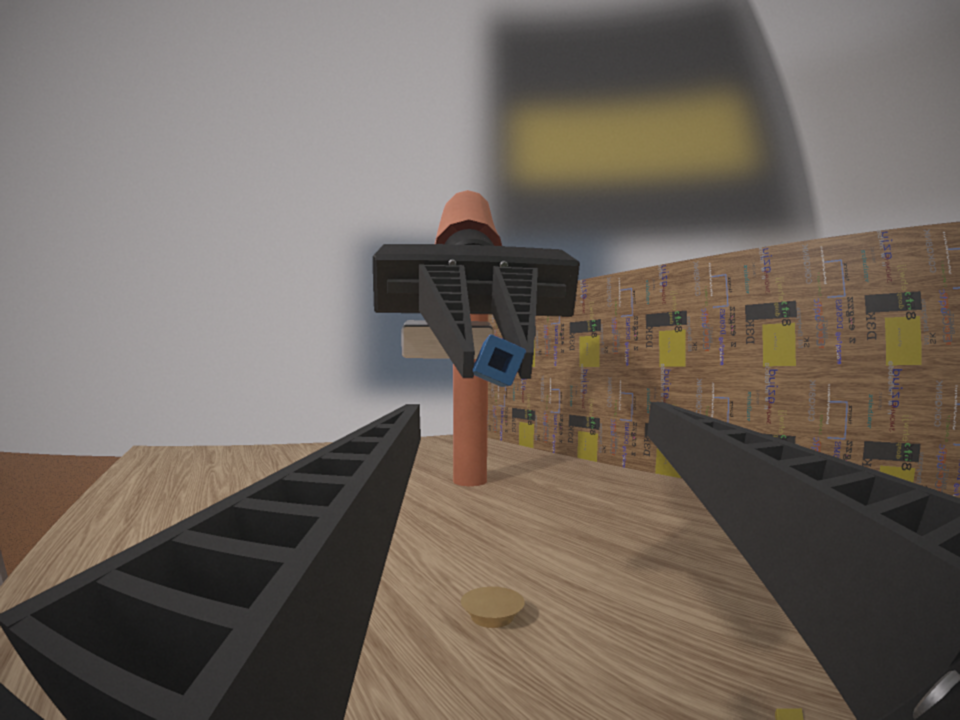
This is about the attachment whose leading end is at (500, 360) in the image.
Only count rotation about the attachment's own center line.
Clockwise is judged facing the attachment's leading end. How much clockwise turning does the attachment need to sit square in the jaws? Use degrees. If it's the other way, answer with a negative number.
-23
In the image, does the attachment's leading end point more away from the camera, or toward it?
Toward
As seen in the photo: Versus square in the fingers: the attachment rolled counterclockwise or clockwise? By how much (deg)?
23° clockwise
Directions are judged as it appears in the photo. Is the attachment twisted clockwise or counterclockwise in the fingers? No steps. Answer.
Clockwise
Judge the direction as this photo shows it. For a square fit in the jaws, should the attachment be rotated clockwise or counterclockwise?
Counterclockwise
